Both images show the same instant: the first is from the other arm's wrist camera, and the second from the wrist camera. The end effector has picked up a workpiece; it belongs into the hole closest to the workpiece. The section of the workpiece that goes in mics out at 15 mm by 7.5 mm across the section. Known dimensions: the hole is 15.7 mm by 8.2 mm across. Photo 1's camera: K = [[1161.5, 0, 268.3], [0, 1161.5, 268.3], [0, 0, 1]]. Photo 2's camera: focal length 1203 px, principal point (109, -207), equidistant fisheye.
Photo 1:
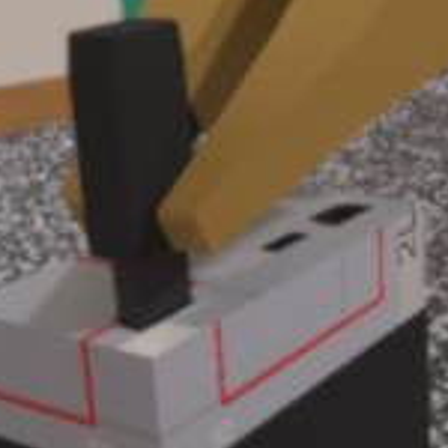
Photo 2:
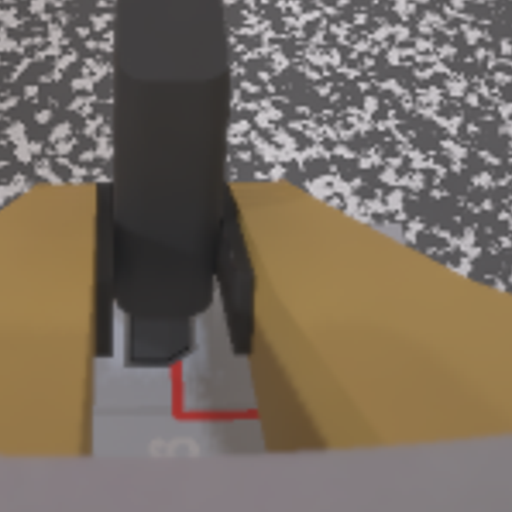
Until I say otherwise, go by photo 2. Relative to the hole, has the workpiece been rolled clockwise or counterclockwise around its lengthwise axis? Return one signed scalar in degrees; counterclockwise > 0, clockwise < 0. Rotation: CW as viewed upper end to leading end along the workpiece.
0
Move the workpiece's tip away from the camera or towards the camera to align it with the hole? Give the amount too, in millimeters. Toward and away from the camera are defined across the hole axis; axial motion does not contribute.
away, 0.1 mm
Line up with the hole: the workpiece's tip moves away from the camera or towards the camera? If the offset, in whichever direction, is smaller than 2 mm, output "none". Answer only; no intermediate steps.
none
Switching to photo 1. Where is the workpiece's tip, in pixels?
(151, 310)
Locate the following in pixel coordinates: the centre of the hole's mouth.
(150, 311)
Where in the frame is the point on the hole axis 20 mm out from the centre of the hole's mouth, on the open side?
(141, 208)
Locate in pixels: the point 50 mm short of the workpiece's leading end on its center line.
(124, 40)
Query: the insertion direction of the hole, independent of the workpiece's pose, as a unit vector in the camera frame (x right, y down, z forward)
[0.06, 0.94, 0.34]
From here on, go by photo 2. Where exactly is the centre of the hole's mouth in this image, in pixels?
(159, 317)
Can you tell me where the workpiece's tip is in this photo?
(158, 317)
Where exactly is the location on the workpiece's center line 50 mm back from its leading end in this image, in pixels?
(170, 38)
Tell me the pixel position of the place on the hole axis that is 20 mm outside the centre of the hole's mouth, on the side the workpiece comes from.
(163, 222)
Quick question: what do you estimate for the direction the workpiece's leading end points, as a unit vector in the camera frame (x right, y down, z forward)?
[0.00, 0.89, 0.46]
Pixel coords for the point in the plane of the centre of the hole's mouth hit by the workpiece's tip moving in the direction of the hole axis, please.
(158, 318)
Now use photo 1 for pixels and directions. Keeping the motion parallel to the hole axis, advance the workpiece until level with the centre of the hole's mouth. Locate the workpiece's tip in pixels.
(151, 311)
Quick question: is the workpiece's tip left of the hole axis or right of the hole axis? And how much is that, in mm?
right, 0.1 mm
